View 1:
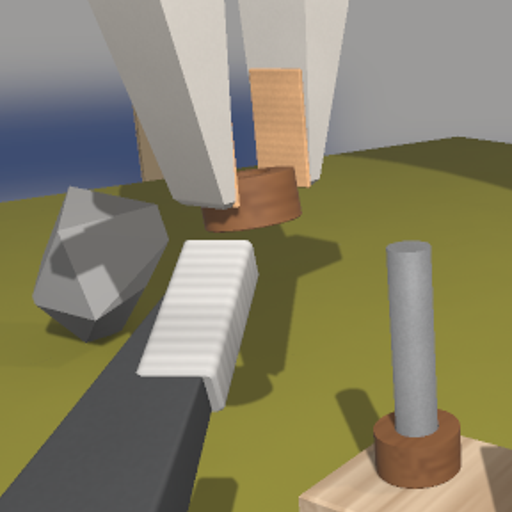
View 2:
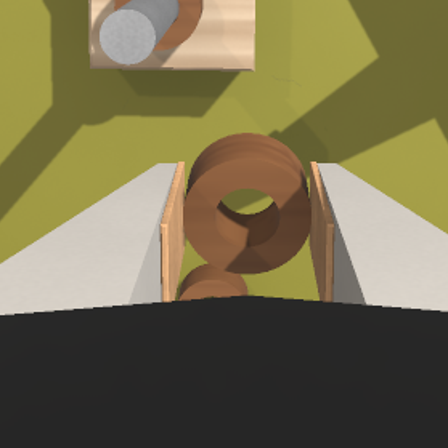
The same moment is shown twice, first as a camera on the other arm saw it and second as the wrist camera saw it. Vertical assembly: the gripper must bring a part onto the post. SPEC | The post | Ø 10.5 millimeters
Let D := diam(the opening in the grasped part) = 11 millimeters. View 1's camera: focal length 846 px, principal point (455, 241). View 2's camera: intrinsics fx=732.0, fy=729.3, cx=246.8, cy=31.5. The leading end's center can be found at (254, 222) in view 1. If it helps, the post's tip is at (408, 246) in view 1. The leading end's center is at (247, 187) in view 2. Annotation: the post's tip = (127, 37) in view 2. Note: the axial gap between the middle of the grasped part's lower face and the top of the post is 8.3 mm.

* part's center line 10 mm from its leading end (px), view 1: (246, 178)
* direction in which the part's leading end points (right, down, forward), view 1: [0.13, 0.97, 0.19]
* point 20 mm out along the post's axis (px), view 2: (107, 56)
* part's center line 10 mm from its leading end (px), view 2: (247, 214)
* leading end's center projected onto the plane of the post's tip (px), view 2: (247, 171)
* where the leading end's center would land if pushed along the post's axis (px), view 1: (257, 257)
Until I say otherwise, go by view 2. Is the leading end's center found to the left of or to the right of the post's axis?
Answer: right
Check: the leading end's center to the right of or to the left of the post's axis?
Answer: right
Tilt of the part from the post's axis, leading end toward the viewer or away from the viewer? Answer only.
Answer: toward
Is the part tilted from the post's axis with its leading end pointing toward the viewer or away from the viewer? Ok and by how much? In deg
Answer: toward, 6°
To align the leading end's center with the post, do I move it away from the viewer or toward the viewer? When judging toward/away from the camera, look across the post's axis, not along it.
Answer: toward
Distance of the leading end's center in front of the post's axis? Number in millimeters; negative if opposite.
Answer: -18
